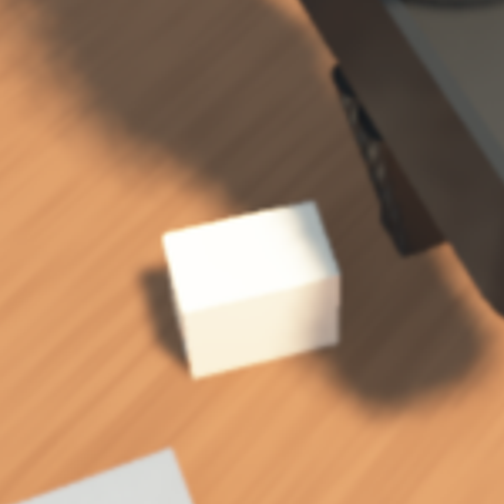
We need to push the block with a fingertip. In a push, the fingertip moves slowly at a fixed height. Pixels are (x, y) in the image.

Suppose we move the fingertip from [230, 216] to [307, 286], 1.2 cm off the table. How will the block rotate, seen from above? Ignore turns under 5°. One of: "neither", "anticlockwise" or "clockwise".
clockwise
